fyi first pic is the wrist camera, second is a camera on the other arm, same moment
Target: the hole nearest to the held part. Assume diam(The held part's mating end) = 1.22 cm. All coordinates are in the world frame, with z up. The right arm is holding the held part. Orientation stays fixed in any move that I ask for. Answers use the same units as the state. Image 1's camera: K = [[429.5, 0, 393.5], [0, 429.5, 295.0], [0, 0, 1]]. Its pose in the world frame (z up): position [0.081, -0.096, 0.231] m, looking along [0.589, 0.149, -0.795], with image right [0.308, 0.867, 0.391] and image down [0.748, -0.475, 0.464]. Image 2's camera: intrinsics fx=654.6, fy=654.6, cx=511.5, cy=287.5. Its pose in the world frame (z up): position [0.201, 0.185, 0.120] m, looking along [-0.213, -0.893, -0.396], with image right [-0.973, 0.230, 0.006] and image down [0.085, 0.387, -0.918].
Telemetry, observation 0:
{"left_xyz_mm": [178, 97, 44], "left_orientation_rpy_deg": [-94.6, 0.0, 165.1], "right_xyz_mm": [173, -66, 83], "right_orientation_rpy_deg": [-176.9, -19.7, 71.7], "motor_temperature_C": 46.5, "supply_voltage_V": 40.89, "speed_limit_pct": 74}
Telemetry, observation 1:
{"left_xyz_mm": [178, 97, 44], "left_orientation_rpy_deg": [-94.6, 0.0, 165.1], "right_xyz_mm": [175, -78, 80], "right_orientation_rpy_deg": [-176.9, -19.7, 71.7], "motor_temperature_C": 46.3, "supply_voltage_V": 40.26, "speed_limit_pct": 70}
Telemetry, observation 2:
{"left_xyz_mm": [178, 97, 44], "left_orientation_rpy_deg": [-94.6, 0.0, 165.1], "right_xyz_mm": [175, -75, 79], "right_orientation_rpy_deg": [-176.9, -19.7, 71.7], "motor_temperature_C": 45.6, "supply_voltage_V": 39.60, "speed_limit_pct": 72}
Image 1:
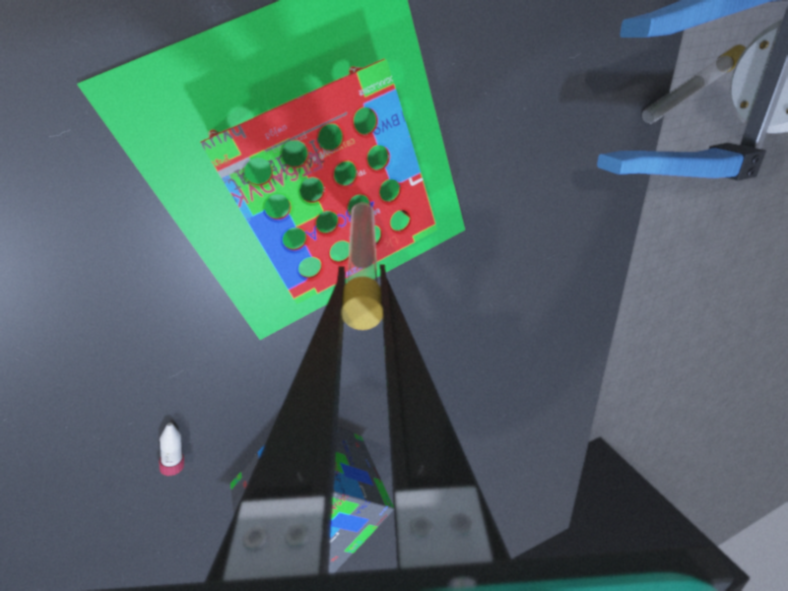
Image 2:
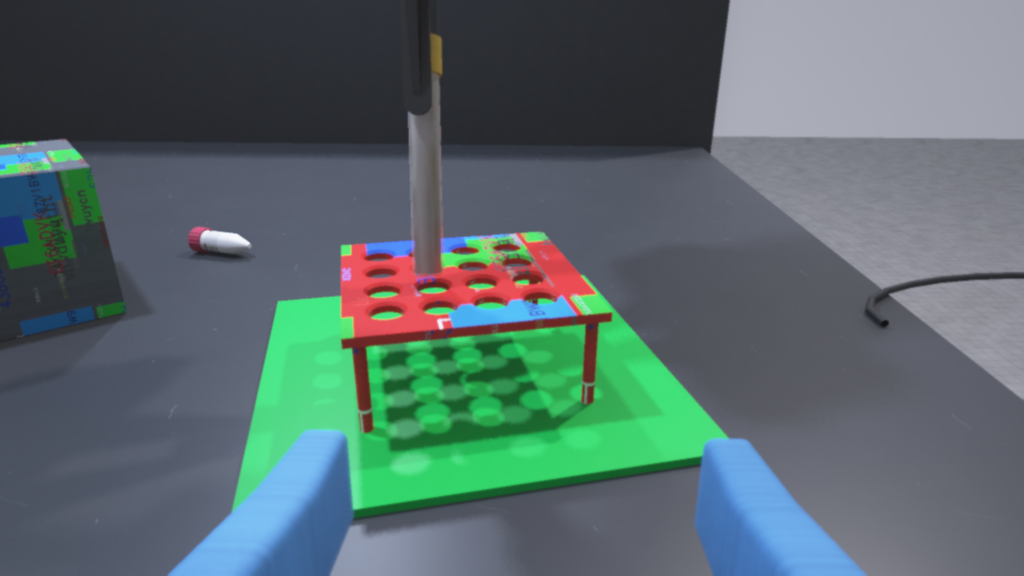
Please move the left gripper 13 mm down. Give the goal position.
[178, 97, 31]
